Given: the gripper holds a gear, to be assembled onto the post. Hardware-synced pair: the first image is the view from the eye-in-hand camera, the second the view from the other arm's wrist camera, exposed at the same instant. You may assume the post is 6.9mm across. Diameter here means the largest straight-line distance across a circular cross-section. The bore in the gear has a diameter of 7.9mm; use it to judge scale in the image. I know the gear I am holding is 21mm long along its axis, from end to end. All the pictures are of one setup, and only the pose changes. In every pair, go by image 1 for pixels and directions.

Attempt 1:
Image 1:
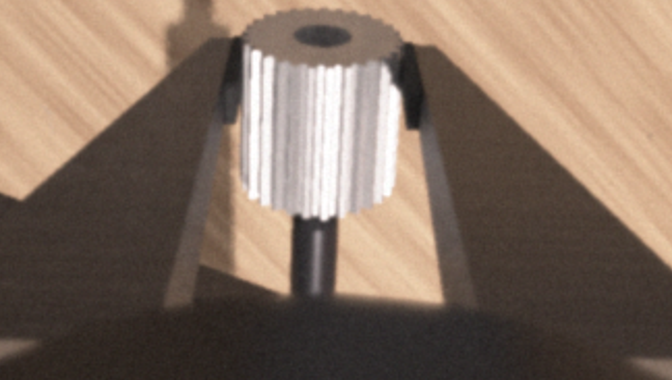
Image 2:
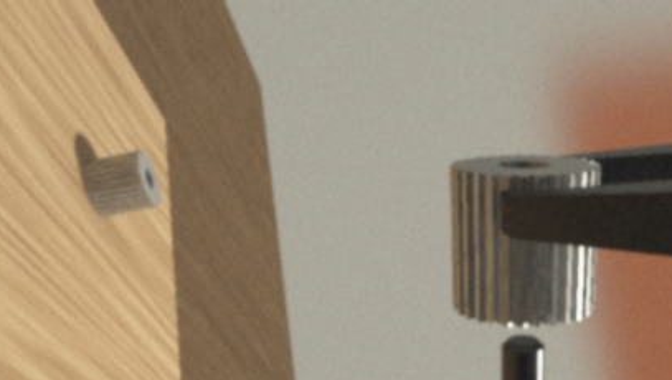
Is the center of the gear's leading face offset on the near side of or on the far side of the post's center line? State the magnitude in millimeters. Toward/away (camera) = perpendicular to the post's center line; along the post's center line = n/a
0.0 mm

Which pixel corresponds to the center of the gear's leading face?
[317, 176]

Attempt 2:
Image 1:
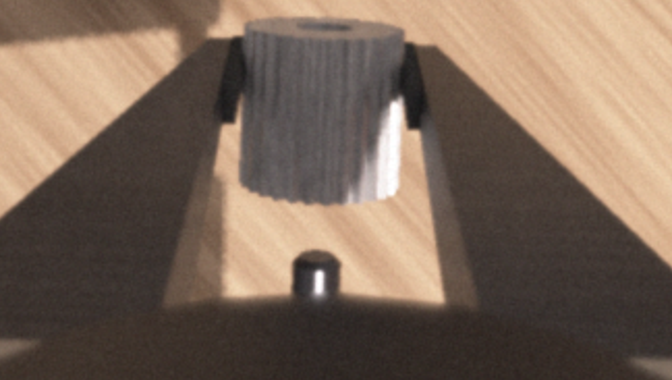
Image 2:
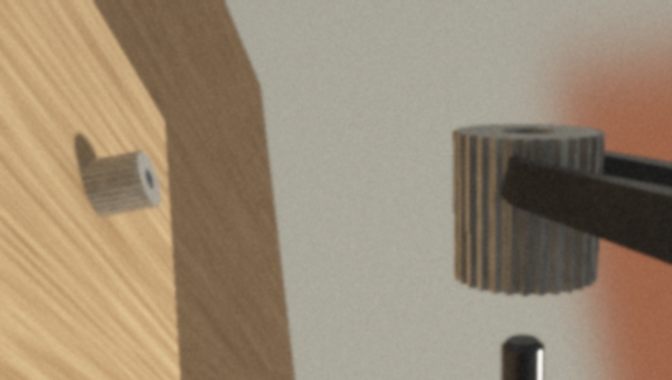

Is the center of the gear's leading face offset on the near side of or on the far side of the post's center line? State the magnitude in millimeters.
0.3 mm to the near side

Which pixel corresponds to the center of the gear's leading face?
[318, 181]

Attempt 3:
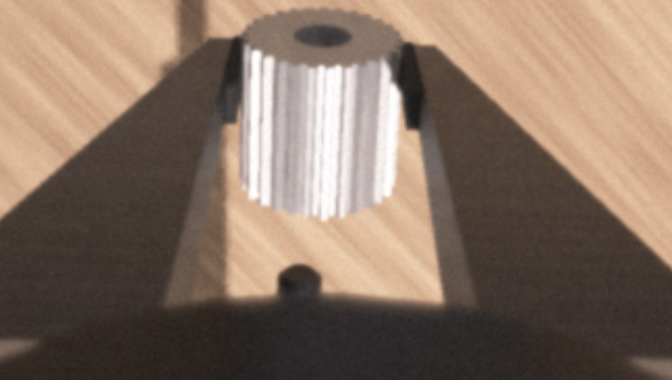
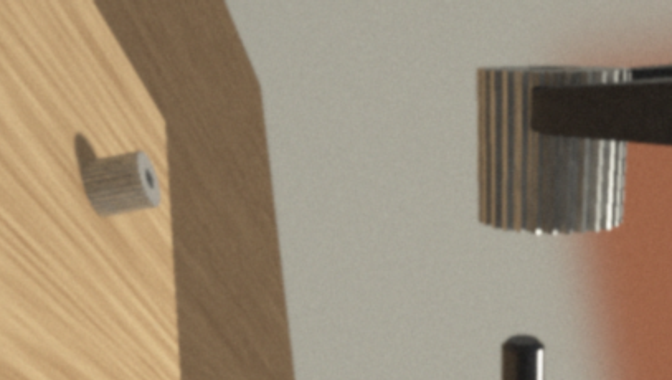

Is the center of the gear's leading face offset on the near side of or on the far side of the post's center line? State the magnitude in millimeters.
4.0 mm to the near side

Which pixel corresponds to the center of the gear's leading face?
[317, 176]

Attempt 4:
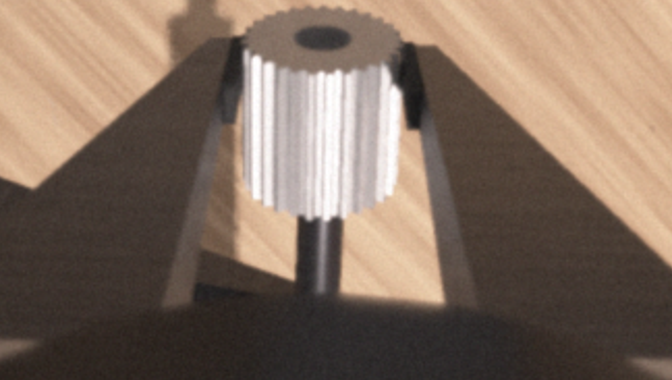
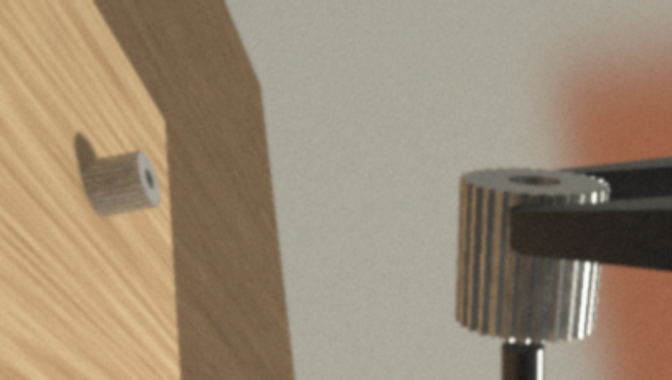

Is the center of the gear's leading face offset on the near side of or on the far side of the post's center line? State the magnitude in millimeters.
0.3 mm to the near side

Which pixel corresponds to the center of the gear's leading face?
[319, 174]

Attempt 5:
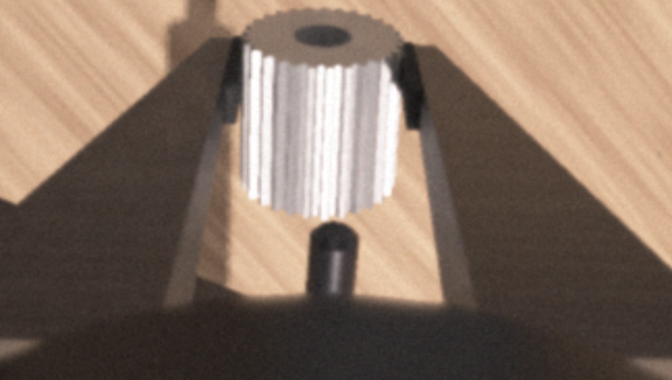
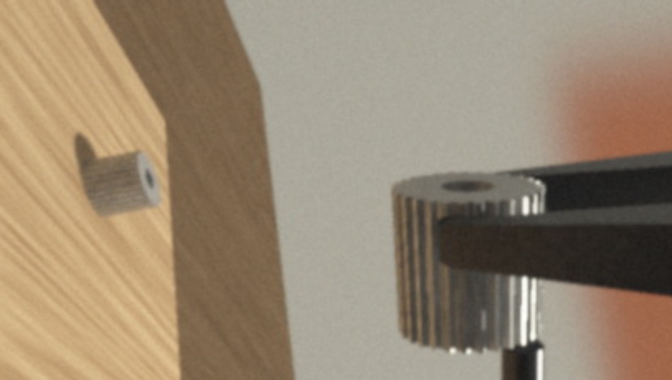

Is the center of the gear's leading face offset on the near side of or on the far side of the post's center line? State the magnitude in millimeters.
8.1 mm to the far side

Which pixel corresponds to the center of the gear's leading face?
[317, 176]
